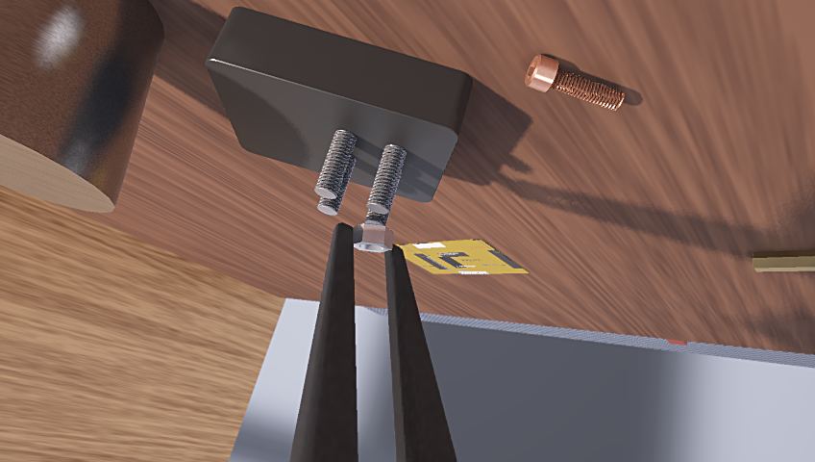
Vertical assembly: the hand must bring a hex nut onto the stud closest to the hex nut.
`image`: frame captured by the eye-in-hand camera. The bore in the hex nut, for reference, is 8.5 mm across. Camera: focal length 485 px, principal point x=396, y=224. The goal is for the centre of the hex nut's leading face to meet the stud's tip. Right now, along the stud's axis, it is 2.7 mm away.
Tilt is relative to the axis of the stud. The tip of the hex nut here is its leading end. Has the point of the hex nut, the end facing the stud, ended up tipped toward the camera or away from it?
Toward the camera
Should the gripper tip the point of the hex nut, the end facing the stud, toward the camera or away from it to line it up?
Away from it
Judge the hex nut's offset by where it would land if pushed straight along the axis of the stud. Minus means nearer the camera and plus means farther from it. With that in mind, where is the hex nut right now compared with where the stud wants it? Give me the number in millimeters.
-3.2 mm
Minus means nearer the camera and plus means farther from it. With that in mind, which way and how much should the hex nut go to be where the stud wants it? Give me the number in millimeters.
+3.2 mm
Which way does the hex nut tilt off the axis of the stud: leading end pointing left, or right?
Left
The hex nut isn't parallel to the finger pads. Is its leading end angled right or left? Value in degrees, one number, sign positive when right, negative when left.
-10.5
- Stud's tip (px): x=374, y=224
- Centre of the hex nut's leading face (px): x=373, y=228
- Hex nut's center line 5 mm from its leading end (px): x=371, y=242
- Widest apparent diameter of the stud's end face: 21 px
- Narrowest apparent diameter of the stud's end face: 7 px
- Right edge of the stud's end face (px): x=385, y=227
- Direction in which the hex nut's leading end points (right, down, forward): [0.10, -0.96, 0.28]
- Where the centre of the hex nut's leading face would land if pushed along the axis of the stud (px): x=375, y=221
